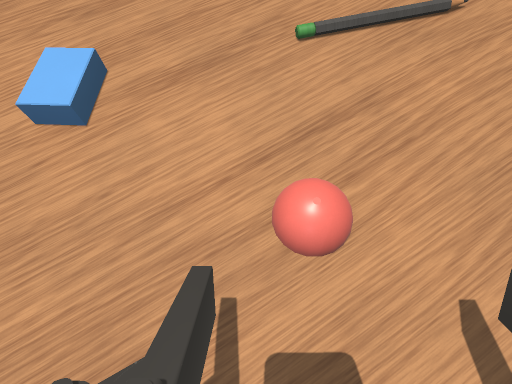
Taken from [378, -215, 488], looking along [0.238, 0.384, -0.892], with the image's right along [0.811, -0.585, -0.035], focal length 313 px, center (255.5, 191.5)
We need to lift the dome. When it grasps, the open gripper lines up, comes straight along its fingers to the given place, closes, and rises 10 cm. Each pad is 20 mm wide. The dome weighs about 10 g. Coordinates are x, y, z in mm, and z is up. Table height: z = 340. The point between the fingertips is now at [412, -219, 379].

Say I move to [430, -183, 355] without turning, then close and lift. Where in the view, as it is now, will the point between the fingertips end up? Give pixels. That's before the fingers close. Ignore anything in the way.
[315, 211]

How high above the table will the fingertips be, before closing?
15 mm

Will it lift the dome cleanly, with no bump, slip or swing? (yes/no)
no

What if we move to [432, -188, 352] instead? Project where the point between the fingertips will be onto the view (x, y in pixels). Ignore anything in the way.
[326, 220]
